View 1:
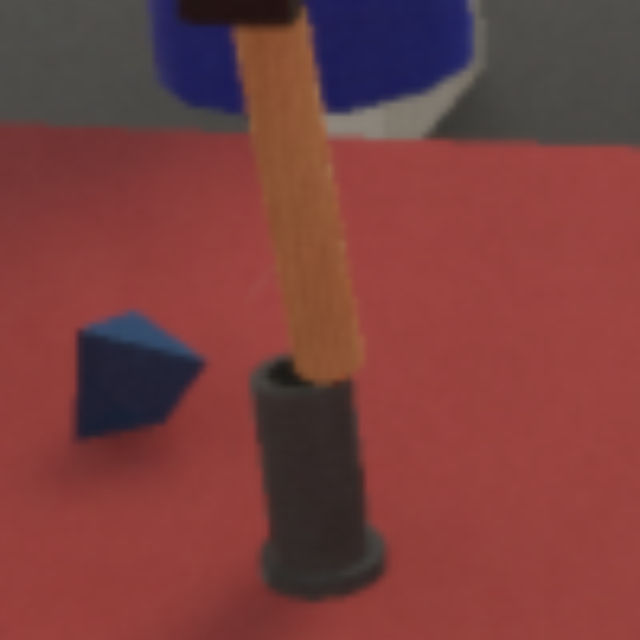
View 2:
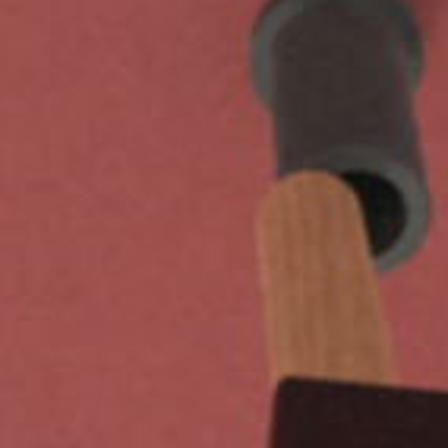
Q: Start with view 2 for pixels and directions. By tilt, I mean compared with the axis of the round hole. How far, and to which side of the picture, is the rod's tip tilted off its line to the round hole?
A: 2° to the left

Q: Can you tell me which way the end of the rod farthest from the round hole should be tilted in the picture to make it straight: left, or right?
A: Left

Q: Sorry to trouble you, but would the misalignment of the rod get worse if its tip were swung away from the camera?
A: Yes

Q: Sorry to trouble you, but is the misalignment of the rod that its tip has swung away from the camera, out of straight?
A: Yes

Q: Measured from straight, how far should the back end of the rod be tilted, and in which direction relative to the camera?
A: 10°, away from the camera

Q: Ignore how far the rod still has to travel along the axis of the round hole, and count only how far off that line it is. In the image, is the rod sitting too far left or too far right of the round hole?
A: Left

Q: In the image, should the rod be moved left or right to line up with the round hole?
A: Right

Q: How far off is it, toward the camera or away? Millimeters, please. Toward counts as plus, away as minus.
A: +1.0 mm

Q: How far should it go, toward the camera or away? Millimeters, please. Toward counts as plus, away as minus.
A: -1.0 mm
